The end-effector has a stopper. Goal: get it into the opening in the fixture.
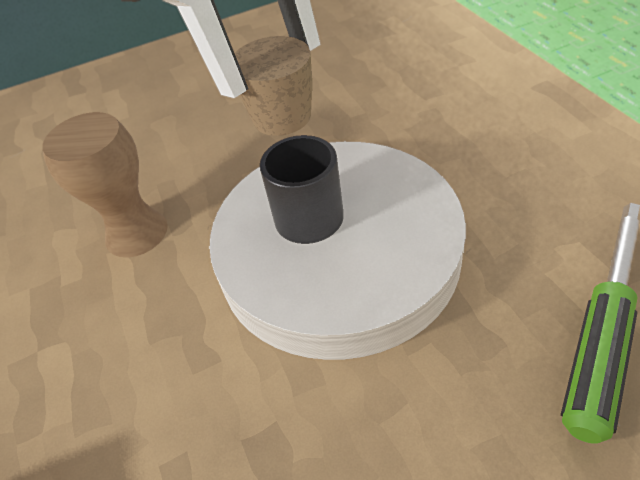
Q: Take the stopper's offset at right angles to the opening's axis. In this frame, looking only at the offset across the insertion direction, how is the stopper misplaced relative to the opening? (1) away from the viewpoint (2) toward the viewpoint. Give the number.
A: 1
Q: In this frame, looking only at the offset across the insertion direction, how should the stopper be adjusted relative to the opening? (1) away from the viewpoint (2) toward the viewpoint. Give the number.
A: 2
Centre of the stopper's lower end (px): (282, 117)
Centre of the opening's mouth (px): (297, 159)
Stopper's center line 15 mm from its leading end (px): (275, 85)
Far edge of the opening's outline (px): (293, 139)
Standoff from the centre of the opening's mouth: 20 mm
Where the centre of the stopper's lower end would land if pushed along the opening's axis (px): (289, 154)
